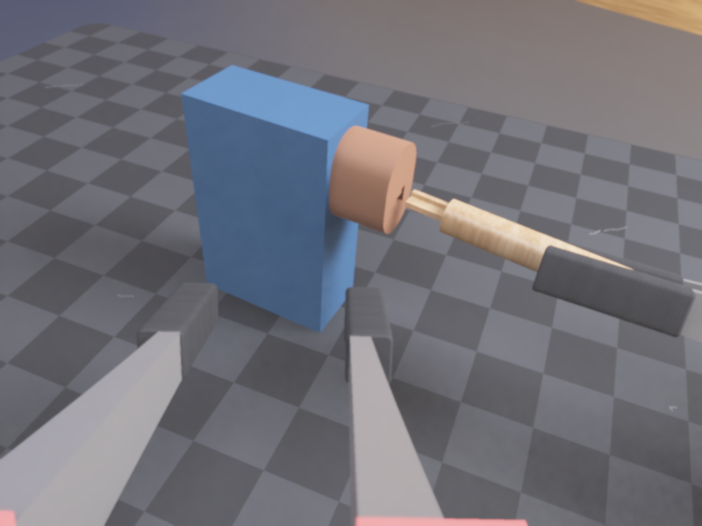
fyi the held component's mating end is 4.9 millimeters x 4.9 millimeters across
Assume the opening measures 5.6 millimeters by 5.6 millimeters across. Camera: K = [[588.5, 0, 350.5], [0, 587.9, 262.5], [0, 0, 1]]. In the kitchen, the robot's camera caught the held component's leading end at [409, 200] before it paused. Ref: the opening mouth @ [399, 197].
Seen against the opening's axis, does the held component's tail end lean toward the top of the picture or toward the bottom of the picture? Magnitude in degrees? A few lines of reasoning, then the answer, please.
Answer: Tip at [409, 200]
30 mm back along its center line: [505, 239]
If it were straight, that would be at [508, 233]
The difference has a component of 6.3 px toward the bottom of the picture
At about 3.67 px/mm, that's 6.3 / 3.67 = 1.7 mm
Its tail end leans asin(1.7 / 30) = 3° that way, so its tip points toward the top of the picture
=> Down, 3°
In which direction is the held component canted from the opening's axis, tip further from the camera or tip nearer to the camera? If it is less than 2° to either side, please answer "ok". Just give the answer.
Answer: Further
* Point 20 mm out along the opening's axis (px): [464, 219]
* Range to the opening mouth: 17.4 cm
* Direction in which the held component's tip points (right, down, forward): [-0.85, -0.40, 0.35]
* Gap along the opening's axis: 2.9 mm
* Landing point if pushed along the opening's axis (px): [400, 197]
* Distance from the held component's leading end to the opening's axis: 0.0 mm
